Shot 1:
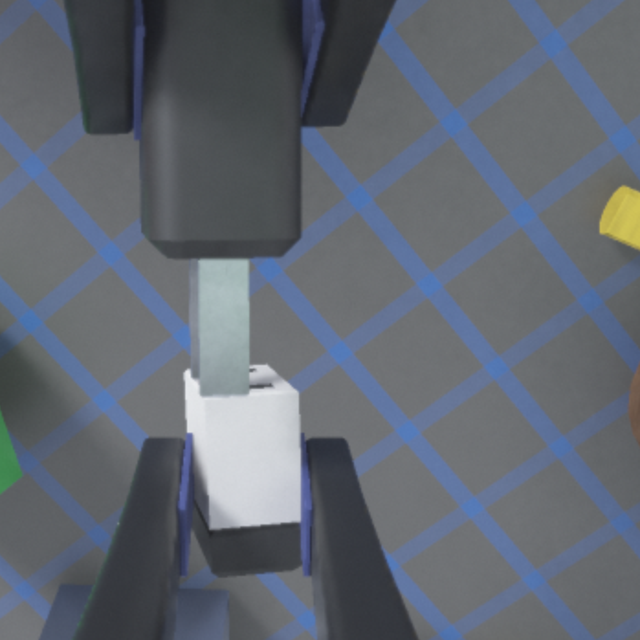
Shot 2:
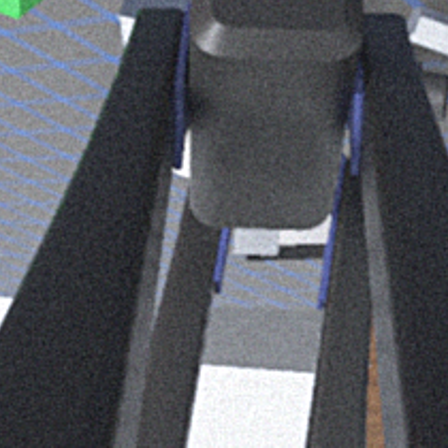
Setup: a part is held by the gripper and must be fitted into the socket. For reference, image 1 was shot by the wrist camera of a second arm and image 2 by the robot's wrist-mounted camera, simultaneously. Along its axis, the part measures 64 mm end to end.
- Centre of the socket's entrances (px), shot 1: (238, 379)
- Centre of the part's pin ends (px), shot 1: (218, 388)
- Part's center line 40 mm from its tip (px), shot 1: (216, 78)
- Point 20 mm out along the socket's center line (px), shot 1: (233, 241)
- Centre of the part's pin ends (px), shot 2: (256, 210)
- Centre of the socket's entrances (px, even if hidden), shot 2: (287, 129)
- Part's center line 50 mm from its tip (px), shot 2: (273, 22)
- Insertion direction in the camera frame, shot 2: [-0.02, 0.59, 0.81]
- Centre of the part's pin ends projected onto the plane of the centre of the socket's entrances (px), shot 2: (256, 216)
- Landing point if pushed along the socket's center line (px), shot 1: (219, 401)
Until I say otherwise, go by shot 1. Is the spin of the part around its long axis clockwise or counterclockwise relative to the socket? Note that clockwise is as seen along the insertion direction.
Clockwise
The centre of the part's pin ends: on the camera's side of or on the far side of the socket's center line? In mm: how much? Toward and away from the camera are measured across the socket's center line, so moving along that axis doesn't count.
Camera's side, 15 mm
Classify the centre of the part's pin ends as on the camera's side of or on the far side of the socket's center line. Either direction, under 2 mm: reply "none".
Camera's side
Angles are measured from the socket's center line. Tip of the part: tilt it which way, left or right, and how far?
2° to the right
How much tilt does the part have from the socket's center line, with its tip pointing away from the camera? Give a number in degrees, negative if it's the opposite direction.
-1
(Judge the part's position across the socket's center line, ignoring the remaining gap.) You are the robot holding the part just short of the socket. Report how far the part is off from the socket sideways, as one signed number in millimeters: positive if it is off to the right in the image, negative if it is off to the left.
-3 mm
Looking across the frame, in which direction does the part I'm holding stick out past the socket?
To the left.
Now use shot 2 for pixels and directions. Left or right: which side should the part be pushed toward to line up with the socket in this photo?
right
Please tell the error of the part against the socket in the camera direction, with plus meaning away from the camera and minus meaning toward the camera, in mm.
-15 mm
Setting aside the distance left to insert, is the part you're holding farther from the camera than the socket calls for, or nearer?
Nearer
